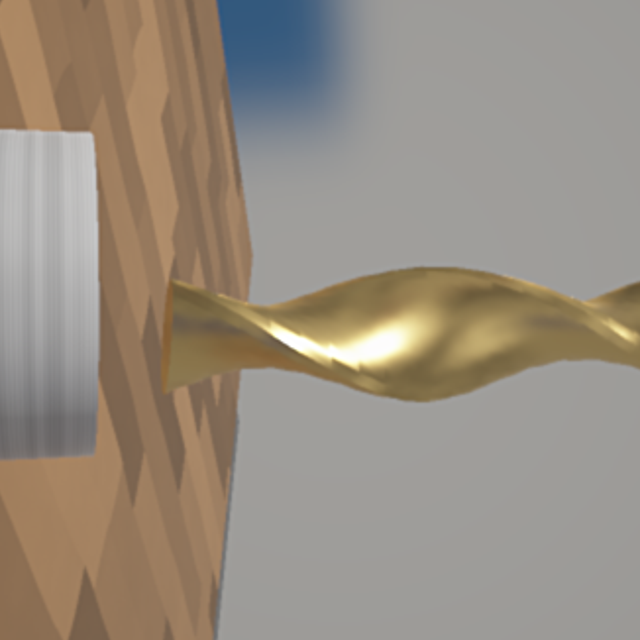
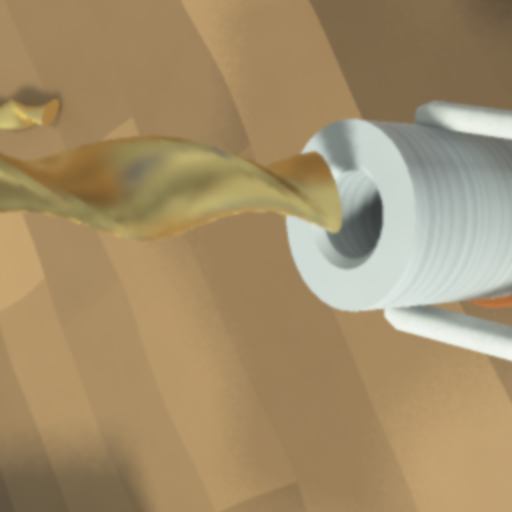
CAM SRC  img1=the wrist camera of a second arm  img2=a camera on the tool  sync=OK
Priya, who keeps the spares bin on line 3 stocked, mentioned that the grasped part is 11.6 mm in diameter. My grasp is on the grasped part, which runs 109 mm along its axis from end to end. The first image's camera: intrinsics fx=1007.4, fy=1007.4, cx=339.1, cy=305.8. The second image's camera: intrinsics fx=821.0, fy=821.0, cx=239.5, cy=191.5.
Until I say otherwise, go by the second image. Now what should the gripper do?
Shift the grasped part 3.0 mm down in the image and 2.4 mm away from the camera. Then push it straight in.
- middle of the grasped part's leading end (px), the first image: [166, 338]
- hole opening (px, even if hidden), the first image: [91, 295]
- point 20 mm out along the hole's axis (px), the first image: [335, 294]
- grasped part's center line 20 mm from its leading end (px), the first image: [405, 334]
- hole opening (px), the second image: [344, 214]
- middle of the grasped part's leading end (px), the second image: [323, 191]
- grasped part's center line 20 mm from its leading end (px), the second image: [186, 188]
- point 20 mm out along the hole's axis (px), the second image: [217, 215]
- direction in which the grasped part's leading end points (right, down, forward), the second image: [0.83, 0.01, 0.56]
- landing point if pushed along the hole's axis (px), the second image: [357, 191]
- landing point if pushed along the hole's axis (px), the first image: [92, 339]
